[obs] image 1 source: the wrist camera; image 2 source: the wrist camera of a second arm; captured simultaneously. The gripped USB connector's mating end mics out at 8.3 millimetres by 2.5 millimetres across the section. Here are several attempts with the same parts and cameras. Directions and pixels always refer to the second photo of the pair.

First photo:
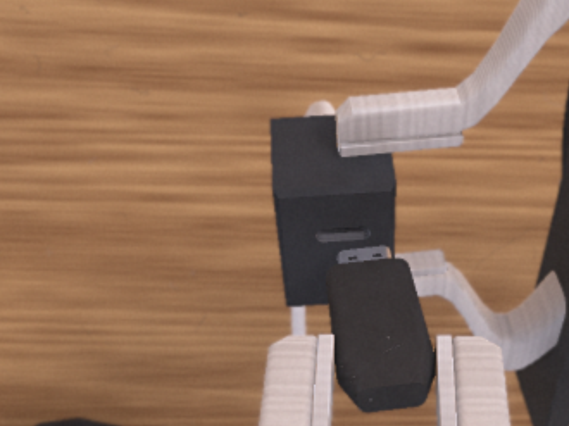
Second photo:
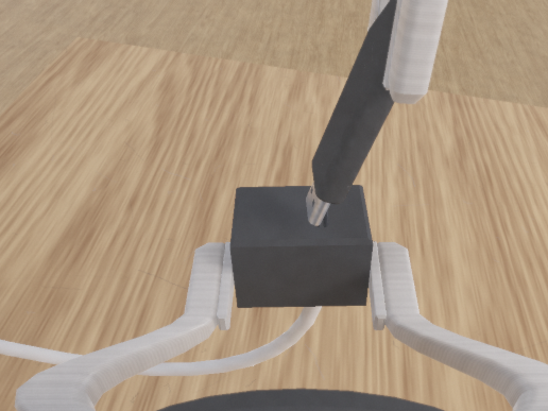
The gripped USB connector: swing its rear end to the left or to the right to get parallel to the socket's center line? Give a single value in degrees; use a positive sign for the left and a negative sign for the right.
+20

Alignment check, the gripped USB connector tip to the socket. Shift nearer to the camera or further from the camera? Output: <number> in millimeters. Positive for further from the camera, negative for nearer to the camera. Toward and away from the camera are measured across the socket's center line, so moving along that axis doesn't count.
+3

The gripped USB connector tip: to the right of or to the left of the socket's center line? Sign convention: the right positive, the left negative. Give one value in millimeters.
-2

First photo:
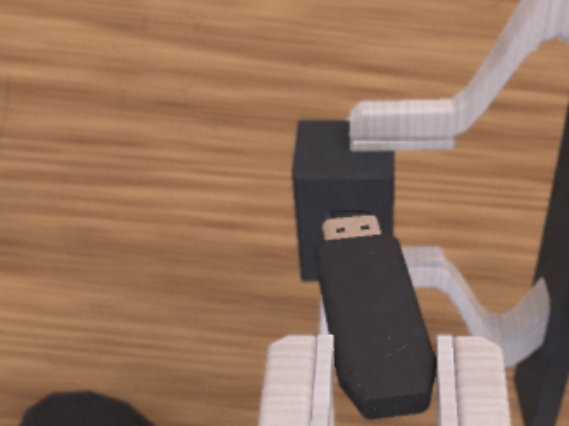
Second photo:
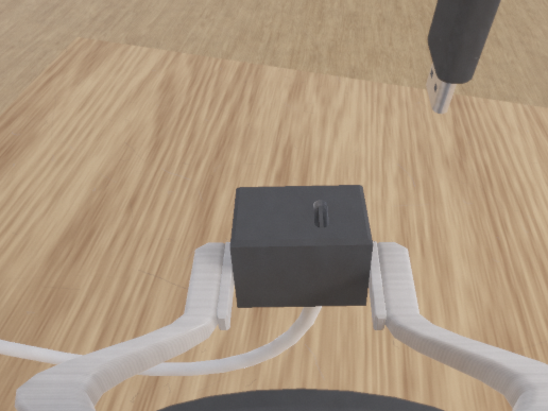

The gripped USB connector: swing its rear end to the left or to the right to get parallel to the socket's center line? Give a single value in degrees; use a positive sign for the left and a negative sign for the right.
+5

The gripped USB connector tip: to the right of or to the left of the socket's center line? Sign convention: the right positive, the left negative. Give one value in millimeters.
+18

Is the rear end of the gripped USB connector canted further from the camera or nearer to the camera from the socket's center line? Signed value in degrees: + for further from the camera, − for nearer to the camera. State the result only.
-9

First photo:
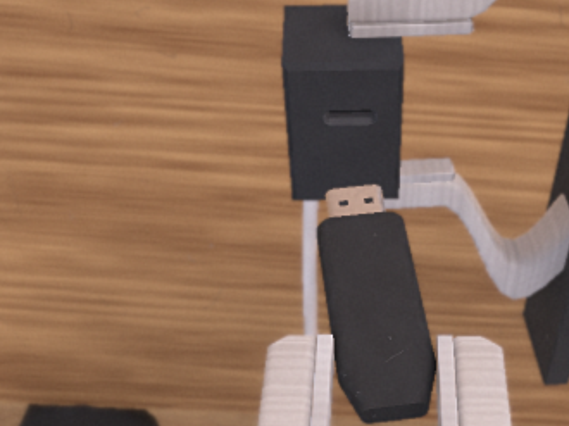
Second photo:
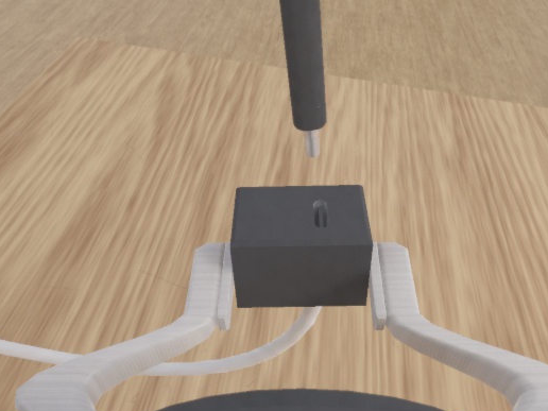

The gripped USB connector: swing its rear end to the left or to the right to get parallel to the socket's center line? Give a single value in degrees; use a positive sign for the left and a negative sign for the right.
-4

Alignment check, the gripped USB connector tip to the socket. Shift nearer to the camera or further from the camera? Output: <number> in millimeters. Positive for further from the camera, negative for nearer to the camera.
0

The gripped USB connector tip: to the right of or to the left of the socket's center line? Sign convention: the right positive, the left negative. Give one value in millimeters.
-2

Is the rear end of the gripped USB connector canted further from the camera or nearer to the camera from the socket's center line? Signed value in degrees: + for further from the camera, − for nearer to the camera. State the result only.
-6

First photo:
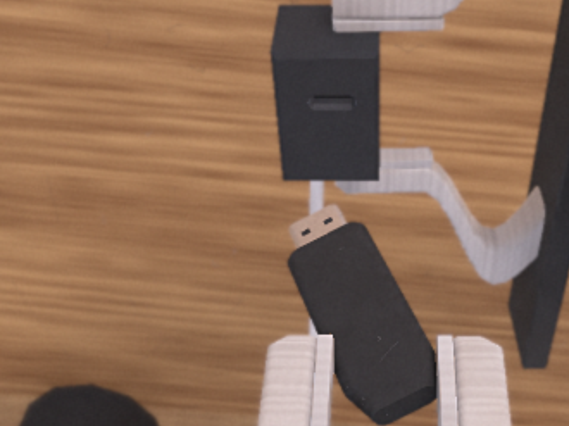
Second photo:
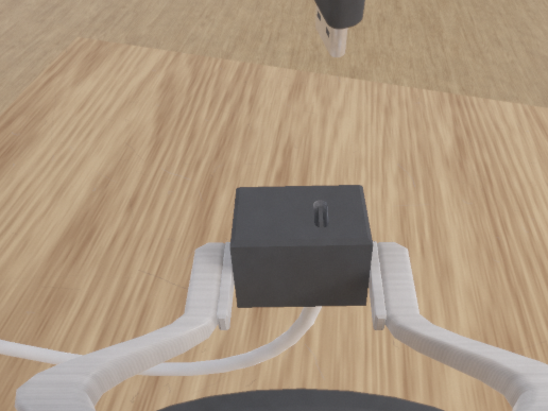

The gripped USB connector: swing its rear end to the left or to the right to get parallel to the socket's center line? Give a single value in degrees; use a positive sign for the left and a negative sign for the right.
+2

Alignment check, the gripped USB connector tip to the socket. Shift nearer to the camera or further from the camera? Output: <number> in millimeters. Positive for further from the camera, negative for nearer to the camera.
-1

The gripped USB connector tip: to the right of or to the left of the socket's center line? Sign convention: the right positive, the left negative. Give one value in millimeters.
+1

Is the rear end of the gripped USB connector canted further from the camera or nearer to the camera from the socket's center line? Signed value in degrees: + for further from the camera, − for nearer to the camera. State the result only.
-20

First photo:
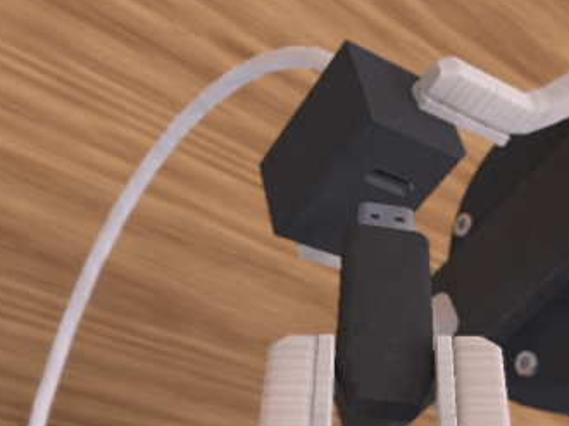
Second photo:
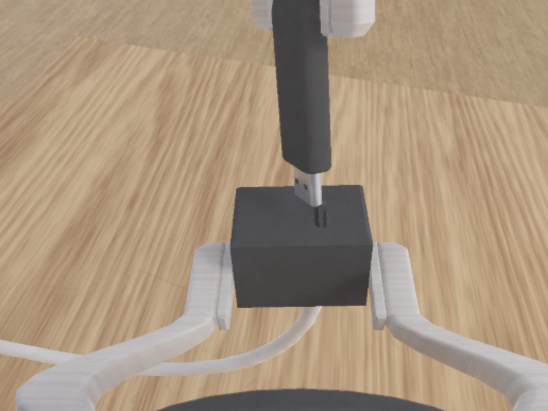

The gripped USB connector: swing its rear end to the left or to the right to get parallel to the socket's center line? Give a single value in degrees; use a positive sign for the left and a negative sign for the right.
-3

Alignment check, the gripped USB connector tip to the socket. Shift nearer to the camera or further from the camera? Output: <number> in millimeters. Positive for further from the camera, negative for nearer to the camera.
0

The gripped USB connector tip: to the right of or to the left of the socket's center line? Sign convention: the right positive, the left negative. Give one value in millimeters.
-2

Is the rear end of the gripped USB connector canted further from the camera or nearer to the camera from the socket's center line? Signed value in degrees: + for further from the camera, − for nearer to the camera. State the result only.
+14
